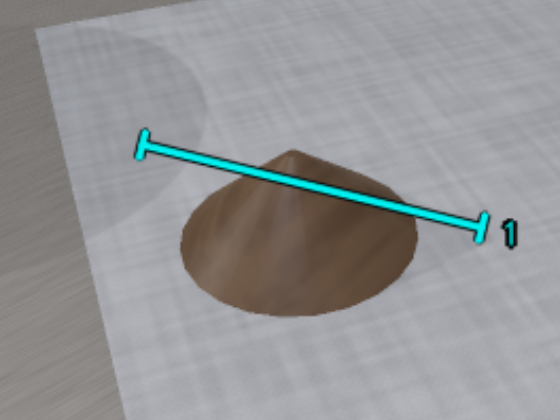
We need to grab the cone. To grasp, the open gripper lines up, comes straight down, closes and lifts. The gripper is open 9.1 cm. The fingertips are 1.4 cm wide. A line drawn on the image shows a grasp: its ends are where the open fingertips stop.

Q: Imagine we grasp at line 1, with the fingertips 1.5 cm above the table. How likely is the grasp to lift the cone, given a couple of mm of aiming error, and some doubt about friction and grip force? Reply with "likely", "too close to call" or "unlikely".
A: unlikely
